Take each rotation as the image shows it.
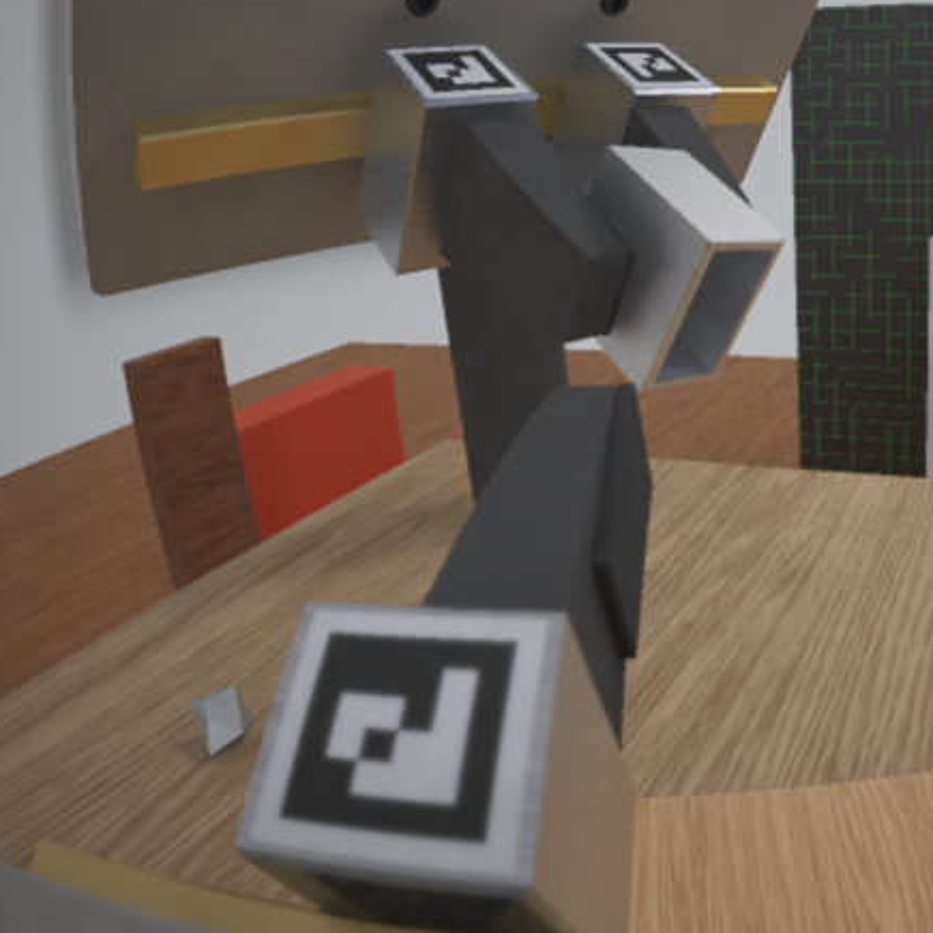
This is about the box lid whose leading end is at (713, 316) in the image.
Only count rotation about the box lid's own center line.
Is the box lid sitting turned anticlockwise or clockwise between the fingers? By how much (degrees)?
Clockwise, 7°

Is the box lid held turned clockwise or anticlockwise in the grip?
Clockwise
